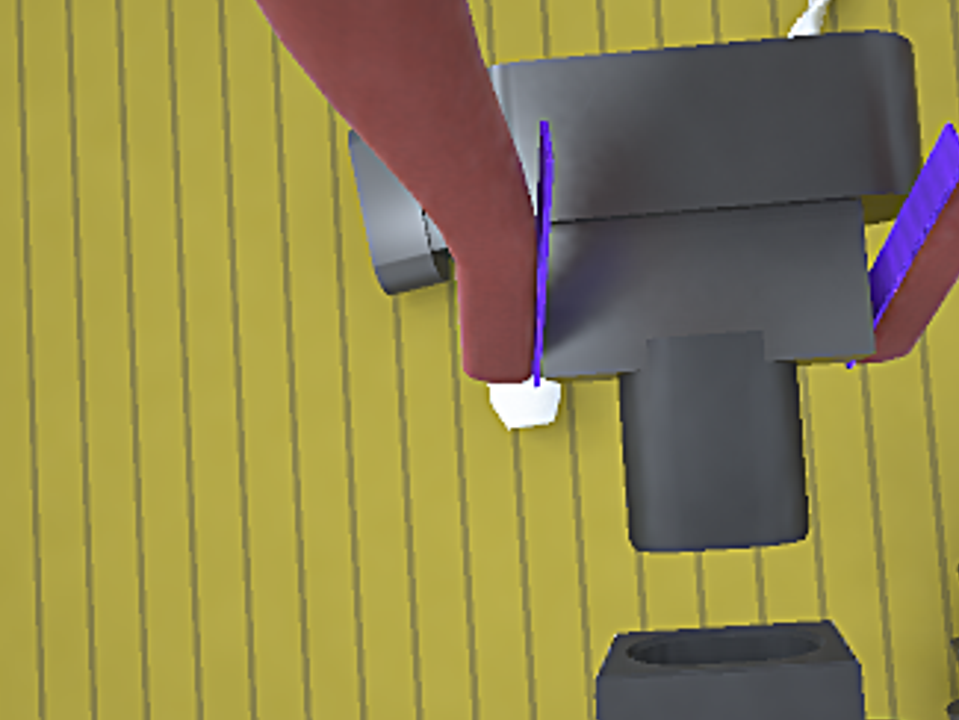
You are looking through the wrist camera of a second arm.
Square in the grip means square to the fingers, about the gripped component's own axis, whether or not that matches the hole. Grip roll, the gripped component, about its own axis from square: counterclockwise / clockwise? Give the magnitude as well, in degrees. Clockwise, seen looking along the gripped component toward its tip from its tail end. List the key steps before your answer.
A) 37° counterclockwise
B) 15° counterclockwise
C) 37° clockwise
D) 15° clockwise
Across its tip, its midline runs from (634, 547) to (805, 536)
Square in the fingers, that would run from (636, 550) to (799, 534)
So it's rolled about 15° clockwise
Final answer: D
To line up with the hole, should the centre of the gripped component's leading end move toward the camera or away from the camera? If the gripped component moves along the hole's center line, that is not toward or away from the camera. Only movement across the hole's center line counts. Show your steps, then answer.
Tip at (719, 542), hole at (724, 645)
Gap along the axis ≈ 11.1 mm
Pushed straight in, it lands at (727, 652)
Its miss has a component of 7.1 px toward the camera
Scale that way ≈ 2.36 px/mm
Offset = 7.1 / 2.36 = 3.0 mm
Final answer: Away
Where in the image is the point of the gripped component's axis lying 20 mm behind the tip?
(705, 347)
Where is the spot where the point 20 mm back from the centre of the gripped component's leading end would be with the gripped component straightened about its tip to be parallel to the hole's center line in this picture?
(705, 347)
